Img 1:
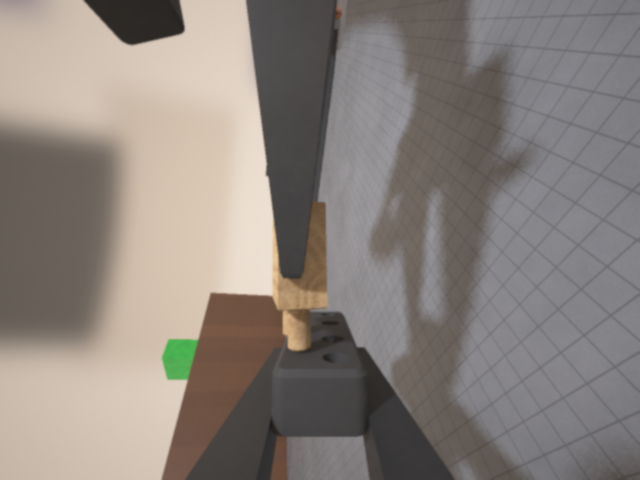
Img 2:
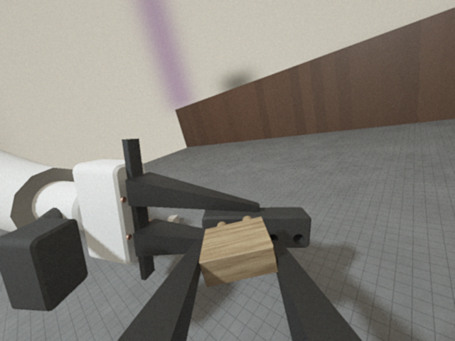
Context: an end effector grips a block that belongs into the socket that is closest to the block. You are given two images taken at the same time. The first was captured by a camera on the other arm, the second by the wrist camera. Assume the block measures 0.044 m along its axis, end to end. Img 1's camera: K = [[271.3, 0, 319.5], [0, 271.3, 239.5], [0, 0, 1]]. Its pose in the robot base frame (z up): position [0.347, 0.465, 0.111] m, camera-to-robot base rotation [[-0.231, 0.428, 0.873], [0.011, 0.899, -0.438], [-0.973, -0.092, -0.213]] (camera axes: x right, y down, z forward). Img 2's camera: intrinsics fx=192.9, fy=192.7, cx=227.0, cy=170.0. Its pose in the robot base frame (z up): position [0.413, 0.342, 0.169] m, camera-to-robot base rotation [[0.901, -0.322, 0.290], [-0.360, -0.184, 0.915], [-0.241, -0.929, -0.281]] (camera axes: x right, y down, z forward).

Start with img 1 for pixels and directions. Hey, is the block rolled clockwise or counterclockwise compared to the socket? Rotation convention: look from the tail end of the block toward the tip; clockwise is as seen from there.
counterclockwise

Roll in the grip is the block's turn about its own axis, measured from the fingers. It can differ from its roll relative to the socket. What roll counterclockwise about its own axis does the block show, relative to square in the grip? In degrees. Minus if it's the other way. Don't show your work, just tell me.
12

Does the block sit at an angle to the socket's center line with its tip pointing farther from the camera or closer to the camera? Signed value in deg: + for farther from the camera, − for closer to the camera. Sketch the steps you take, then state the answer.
If it were straight, the block would be seen about 73° from end-on
It's seen about 75° from end-on
Its tail end leans 75 - 73 = 2° farther from the camera, so its tip points closer to the camera
=> -2

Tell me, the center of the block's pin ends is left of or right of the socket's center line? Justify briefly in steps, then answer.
Tip at [295, 340], socket at [334, 347]
Gap along the axis ≈ 0.6 mm
Pushed straight in, it lands at [295, 342]
Its miss has a component of 38.7 px left
Scale that way ≈ 3.02 px/mm
Offset = 38.7 / 3.02 = 12.8 mm
=> left

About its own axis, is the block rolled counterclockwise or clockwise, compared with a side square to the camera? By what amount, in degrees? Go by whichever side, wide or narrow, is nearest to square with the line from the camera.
counterclockwise, 7°

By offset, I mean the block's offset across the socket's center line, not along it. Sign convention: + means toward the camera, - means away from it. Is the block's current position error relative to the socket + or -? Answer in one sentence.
The error is -.

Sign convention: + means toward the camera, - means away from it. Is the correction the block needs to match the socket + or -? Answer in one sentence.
The correction is +.

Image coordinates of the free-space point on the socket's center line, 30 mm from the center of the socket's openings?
[333, 253]

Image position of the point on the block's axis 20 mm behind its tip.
[295, 281]

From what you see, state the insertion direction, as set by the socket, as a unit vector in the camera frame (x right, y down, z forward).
[0.00, 1.00, -0.06]

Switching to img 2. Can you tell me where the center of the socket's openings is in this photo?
[228, 239]

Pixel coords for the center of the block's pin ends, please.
[234, 223]

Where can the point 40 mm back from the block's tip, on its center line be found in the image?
[238, 261]

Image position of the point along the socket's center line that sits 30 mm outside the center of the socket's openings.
[227, 269]

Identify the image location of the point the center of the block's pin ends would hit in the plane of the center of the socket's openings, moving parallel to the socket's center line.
[234, 222]
